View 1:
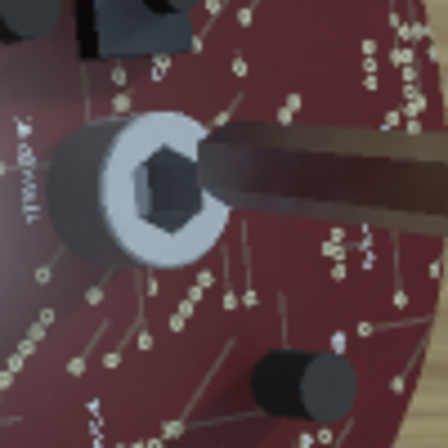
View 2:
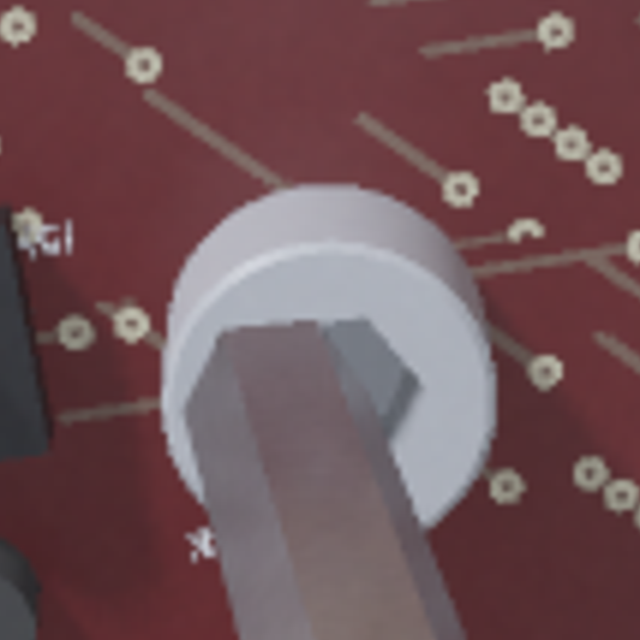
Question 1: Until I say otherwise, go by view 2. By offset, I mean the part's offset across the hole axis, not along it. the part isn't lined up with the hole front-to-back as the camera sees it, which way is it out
forward, toward the camera

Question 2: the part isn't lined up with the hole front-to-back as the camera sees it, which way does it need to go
back, away from the camera

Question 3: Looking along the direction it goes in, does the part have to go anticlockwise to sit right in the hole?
Yes

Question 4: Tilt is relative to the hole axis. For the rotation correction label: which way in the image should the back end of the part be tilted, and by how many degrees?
Left, 5.4°

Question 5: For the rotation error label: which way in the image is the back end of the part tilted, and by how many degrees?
Right, 5.4°

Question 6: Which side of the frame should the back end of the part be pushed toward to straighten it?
Left

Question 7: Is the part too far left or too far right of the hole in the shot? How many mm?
Left, 2.4 mm

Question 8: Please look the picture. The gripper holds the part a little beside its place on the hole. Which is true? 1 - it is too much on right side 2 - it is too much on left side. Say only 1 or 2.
2

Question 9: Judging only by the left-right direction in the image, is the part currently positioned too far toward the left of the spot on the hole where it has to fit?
Yes
